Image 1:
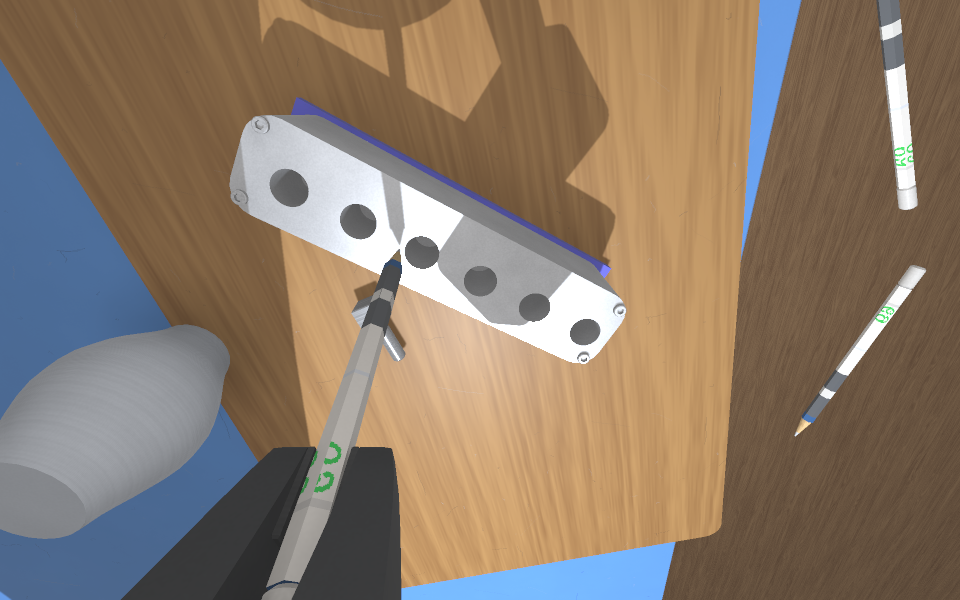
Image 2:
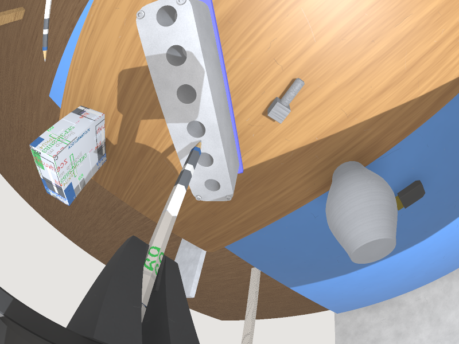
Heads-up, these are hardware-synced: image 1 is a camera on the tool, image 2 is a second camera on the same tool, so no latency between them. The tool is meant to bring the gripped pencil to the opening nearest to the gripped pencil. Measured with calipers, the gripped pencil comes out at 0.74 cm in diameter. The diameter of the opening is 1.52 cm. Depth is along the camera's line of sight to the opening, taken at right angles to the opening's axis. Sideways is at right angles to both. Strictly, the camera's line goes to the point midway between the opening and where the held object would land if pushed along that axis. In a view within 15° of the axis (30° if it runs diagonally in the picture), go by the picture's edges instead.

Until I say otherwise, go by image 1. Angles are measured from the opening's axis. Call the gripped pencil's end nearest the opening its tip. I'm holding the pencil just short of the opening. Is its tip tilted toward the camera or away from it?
Toward the camera.

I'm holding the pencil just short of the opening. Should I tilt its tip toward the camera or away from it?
Away from the camera.

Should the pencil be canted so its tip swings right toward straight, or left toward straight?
Right

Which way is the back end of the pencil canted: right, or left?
It's canted right.

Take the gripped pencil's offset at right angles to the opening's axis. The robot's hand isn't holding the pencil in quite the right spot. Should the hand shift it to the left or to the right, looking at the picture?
It should shift it to the right.
